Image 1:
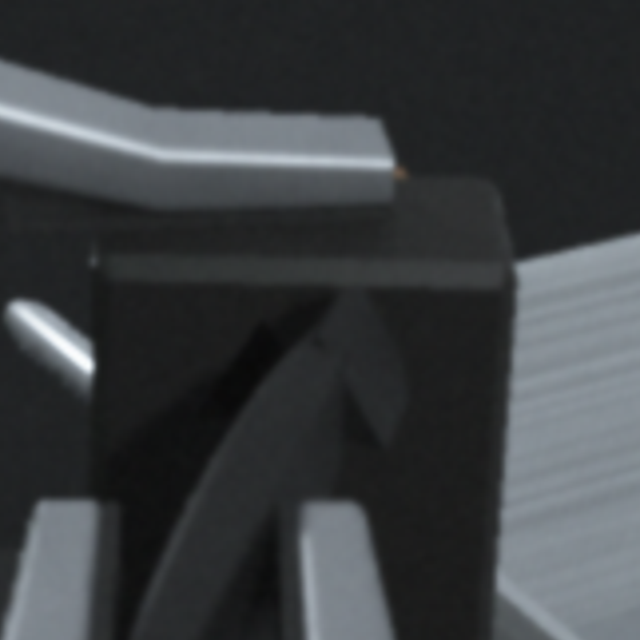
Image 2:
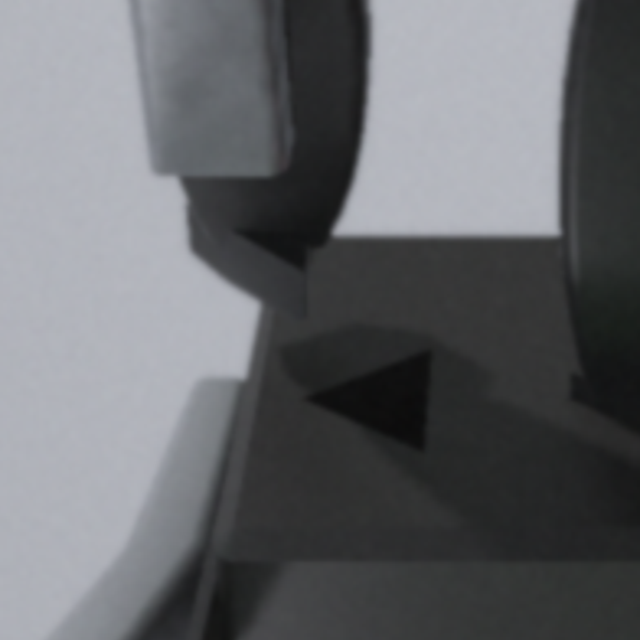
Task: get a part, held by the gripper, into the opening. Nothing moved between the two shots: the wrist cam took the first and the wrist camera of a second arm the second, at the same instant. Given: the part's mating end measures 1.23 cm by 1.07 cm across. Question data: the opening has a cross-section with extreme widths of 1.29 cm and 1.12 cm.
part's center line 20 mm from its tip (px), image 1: (291, 455)
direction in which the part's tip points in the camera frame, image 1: [0.35, -0.38, 0.85]
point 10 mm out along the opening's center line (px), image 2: (381, 308)
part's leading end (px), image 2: (272, 285)

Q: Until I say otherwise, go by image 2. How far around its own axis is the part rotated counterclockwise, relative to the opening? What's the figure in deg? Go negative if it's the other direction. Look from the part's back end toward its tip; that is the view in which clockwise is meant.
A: 1
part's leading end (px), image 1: (360, 319)

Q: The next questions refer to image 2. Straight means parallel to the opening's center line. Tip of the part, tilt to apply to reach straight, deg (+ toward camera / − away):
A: 20°
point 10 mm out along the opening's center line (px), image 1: (262, 448)

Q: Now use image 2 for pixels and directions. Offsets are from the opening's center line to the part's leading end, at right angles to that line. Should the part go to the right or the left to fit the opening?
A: It should go to the right.
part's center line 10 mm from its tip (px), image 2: (269, 224)
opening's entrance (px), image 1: (260, 386)
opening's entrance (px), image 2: (385, 398)
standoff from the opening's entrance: 5.2 mm

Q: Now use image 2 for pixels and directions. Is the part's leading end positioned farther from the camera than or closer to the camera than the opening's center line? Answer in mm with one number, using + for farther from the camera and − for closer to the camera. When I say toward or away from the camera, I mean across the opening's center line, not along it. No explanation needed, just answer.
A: 10.2
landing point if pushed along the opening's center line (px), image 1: (356, 290)
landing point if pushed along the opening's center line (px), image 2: (275, 330)

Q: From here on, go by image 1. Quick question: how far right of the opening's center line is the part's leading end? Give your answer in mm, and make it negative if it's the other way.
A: 9.6

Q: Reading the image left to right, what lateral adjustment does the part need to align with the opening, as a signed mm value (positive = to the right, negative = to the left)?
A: -9.6 mm

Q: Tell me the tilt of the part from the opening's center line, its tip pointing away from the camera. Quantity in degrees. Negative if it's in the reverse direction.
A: -3

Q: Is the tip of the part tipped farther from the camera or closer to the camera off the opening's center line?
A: closer
